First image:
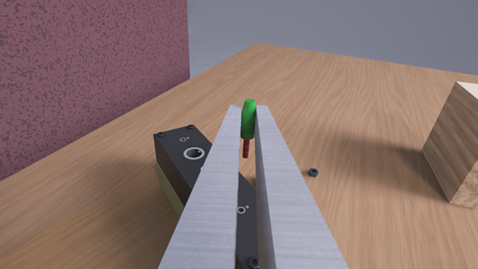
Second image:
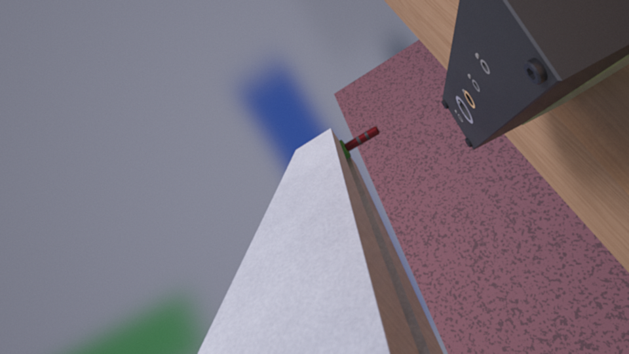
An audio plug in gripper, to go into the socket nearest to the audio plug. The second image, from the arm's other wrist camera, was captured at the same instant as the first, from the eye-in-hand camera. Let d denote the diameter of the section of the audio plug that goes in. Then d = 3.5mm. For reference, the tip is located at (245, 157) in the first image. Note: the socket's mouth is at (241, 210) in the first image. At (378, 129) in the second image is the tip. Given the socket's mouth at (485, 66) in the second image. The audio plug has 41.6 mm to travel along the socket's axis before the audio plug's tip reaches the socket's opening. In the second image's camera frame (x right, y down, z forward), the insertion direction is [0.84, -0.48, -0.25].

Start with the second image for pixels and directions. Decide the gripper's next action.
It's lined up and straight, so push it straight in.
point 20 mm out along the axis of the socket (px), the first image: (242, 186)
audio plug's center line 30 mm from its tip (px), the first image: (249, 108)
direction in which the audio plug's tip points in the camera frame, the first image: [-0.05, 0.85, 0.52]
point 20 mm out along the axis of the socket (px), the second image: (431, 98)
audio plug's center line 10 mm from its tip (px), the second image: (355, 142)
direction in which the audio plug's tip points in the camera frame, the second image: [0.84, -0.48, -0.25]
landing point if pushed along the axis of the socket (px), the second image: (485, 66)
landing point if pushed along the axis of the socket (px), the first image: (241, 209)
